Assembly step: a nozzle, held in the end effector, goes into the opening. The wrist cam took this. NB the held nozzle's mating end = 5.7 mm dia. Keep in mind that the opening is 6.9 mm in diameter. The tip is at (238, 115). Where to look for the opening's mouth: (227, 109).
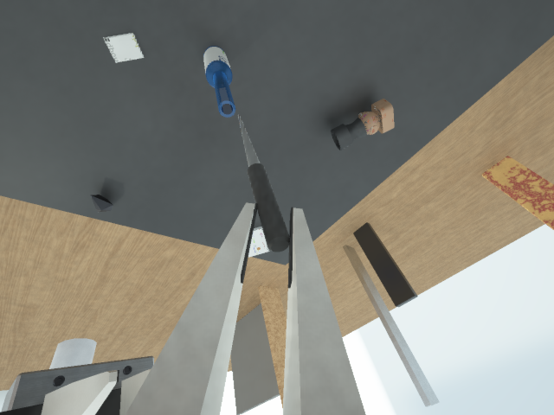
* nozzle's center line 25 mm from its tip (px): (245, 136)
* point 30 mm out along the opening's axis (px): (232, 133)
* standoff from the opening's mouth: 9.2 mm
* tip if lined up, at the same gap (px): (228, 115)
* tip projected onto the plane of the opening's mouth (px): (236, 108)
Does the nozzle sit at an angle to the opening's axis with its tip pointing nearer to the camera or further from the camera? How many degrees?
0 deg
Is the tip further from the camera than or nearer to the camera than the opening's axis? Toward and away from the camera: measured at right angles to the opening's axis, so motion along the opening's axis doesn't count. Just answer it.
further
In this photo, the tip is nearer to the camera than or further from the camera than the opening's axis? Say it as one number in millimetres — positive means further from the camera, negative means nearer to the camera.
1.1
